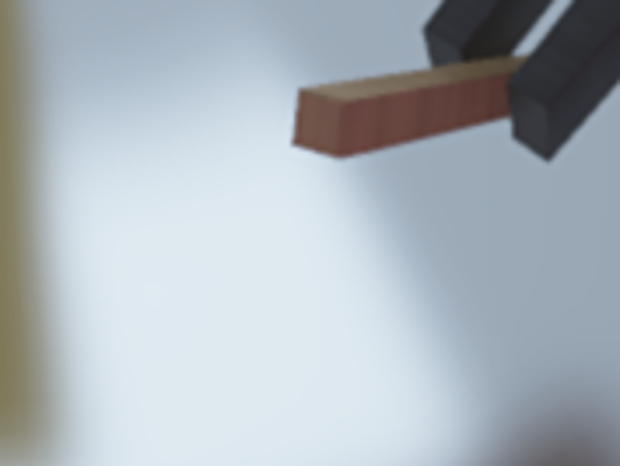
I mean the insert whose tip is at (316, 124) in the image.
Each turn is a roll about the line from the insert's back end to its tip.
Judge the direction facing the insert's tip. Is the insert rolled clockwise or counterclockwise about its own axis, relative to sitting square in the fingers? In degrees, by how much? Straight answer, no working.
Counterclockwise, 19°
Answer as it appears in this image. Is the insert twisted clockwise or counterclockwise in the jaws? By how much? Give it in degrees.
Counterclockwise, 19°
